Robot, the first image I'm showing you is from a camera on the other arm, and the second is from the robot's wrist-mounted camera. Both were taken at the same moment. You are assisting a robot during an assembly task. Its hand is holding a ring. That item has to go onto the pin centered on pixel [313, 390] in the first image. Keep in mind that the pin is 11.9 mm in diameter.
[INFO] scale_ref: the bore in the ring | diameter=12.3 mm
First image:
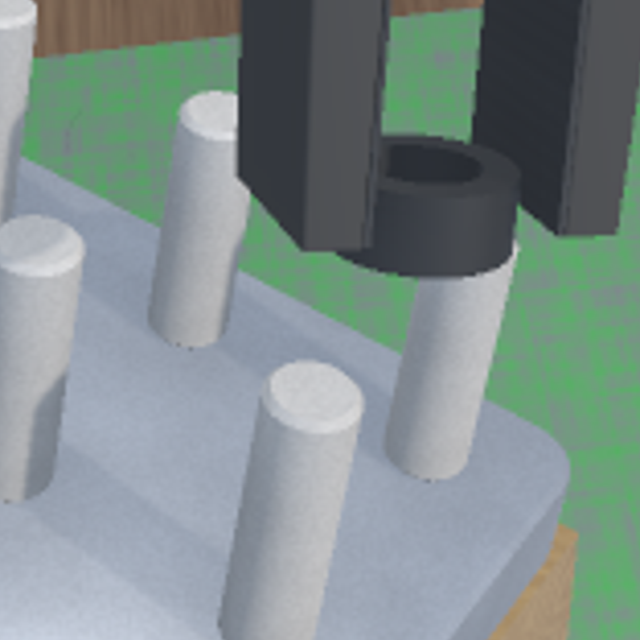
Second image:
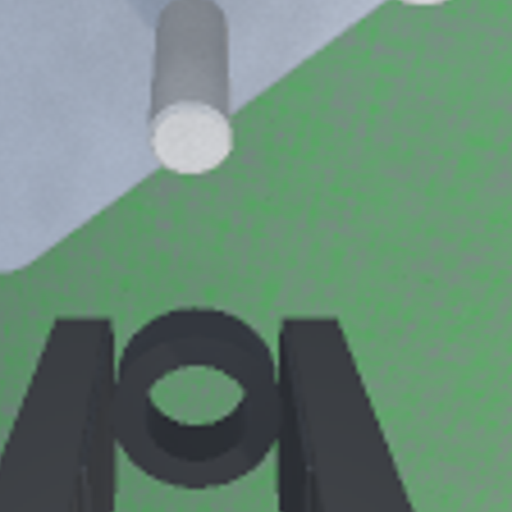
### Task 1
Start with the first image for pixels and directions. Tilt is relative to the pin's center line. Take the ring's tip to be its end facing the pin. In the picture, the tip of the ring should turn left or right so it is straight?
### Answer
left
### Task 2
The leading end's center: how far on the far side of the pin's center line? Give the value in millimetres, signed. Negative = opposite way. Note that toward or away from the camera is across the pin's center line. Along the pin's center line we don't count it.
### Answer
-13
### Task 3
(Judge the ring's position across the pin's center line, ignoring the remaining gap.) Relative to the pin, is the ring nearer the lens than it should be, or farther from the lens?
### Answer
Nearer
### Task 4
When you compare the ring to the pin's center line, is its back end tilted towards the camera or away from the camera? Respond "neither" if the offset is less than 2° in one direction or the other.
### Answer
away
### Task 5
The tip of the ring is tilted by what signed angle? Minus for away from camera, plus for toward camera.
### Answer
+15°
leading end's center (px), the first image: (416, 243)
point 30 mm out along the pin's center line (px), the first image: (358, 170)
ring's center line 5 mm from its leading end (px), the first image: (420, 195)
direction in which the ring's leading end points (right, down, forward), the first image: [-0.08, 0.99, 0.15]
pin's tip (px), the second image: (189, 142)
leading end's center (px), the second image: (196, 379)
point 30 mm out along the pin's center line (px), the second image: (186, 277)
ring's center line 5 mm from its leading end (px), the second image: (196, 400)
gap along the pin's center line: 31 mm
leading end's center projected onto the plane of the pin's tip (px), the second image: (198, 228)
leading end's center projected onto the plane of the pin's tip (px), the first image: (364, 482)
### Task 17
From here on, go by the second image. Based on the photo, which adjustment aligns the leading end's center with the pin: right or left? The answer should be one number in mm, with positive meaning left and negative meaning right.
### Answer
1
